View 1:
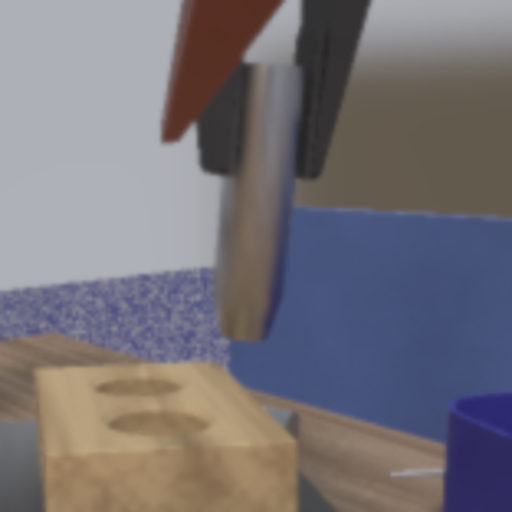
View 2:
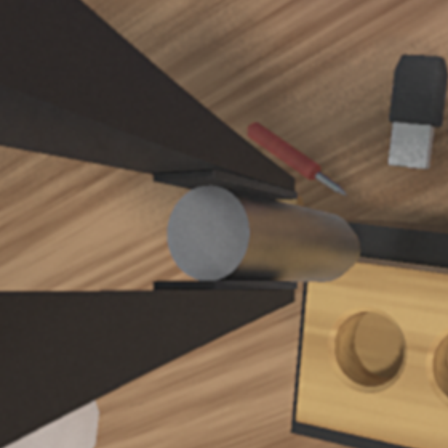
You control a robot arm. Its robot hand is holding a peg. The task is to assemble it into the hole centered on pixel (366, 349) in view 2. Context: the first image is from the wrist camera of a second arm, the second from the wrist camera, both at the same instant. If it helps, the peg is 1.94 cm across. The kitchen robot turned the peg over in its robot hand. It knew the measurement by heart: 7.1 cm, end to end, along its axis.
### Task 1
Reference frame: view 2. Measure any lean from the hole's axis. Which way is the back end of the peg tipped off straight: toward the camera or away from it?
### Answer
The back end is tipped toward the camera.
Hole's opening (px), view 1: [138, 383]
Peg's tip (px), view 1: [243, 335]
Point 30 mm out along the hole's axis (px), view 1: [137, 271]
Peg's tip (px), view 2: [339, 249]
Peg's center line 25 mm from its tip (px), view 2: [303, 244]
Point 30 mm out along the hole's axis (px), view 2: [322, 366]
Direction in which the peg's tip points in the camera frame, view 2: [0.33, 0.00, 0.94]
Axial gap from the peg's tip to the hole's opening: 10.4 mm
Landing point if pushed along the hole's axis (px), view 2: [353, 248]
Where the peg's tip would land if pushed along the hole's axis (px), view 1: [243, 372]
